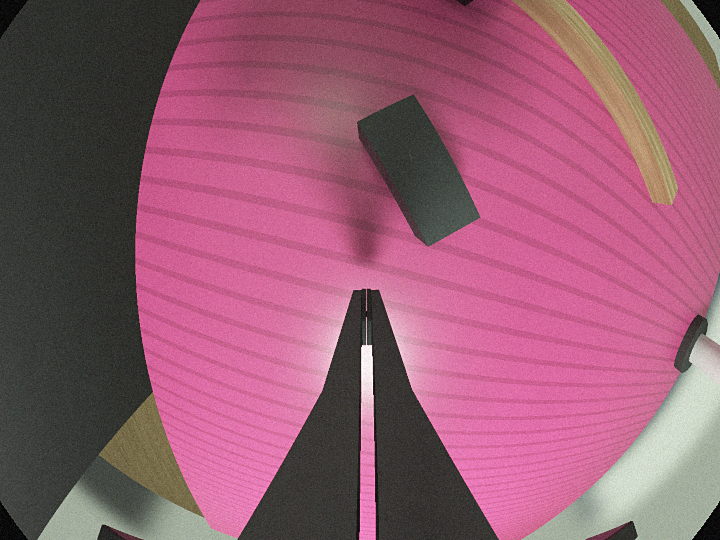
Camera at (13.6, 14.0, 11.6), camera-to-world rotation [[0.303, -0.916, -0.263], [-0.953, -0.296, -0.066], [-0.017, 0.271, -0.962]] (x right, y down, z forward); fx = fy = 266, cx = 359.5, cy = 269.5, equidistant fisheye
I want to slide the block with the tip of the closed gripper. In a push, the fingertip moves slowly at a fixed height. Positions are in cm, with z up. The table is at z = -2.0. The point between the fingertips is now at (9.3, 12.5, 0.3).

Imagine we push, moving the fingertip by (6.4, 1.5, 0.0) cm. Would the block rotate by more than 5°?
Yes
